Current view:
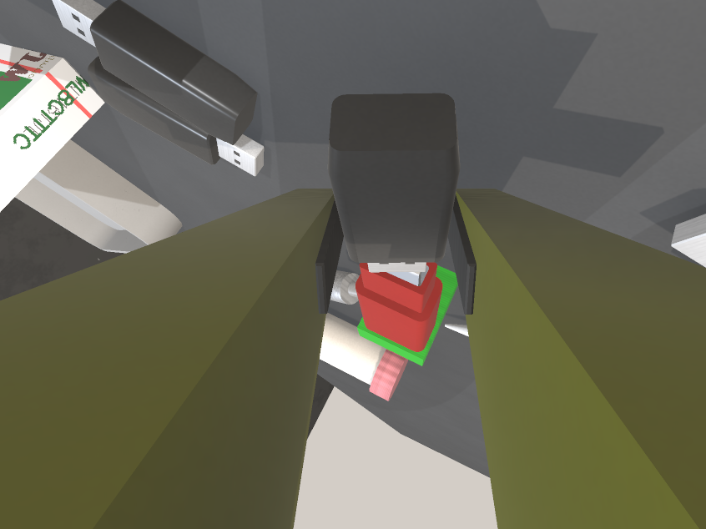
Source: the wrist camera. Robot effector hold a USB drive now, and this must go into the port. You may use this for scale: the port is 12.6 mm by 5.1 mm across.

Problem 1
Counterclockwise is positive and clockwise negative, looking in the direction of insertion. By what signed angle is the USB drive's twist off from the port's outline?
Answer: +26°
